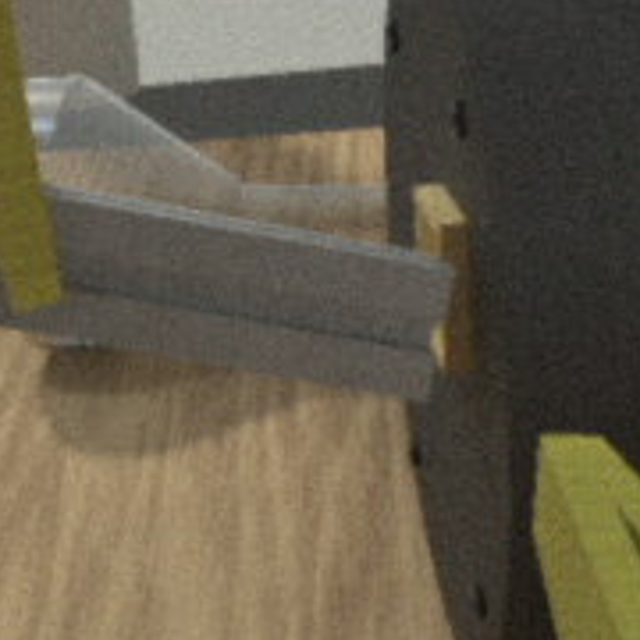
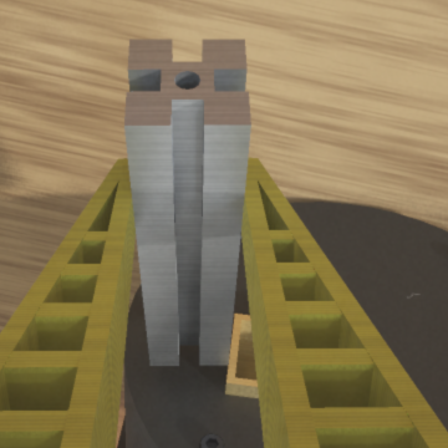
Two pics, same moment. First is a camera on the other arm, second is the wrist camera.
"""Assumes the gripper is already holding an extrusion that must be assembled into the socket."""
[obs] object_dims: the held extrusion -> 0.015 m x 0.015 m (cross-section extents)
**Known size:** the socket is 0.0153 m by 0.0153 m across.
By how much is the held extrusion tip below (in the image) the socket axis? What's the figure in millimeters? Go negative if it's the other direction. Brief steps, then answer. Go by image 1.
Leading end at (428,326), socket at (429,278)
Gap along the axis ≈ 2.9 mm
Pushed straight in, it lands at (453,323)
Its miss has a component of 47.2 px toward the bottom of the picture
Scale that way ≈ 8.53 px/mm
Offset = 47.2 / 8.53 = 5.5 mm
Answer: 5.5
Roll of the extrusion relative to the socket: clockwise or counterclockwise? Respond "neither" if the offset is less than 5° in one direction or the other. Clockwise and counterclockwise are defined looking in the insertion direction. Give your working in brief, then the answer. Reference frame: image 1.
Across its leading end, its midline runs from (414,390) to (442,261)
Matched to the socket, that would run from (413,387) to (444,263)
So it's rolled about 8° counterclockwise
Answer: Counterclockwise
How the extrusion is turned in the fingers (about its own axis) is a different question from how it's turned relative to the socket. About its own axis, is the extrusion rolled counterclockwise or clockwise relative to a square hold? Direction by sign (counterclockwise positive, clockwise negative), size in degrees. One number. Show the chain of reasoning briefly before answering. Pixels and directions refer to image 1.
Across its leading end, its midline runs from (414,390) to (442,261)
Square in the fingers, that would run from (414,390) to (442,261)
So it's rolled about 0°
Answer: 0
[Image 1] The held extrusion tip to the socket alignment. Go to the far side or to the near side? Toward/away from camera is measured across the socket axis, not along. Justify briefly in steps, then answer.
Image 1: leading end at (428,326), socket at (429,278)
Image 2: leading end at (189,330), socket at (276,352)
Let g be the gap along the axis, d the offset away from image 1's camera, and s the offset downward in image 1
s ≈ 5.5 mm
In image 1 it looks 0.6 mm out along the axis: 0.99 g + 0.14 d = 0.6
In image 2 it looks -17.6 mm across the axis (right is positive): 0.93 d - 0.37 s = -17.6
Solving: g = 3.0 mm, d = -16.7 mm
Answer: Far side
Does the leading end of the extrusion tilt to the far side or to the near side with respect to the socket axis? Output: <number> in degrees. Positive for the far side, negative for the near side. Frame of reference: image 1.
5
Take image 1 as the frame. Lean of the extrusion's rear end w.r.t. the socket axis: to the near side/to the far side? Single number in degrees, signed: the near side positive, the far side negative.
5
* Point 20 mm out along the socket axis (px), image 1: (265,295)
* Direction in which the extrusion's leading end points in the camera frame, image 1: [0.98, 0.16, 0.15]
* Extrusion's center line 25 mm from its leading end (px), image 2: (188,263)
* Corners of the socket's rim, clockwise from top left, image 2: (241,319), (315,328), (315,388), (235,377)
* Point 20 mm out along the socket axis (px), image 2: (288,278)
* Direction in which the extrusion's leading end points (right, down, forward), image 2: [-0.01, 0.59, 0.81]
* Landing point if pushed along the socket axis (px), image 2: (188,340)
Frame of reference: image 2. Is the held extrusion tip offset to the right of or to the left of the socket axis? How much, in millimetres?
Left, 17.7 mm
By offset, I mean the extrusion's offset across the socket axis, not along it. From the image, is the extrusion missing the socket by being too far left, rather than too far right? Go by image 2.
Yes
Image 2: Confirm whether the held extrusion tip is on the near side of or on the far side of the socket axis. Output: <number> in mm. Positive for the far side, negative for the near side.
0.4
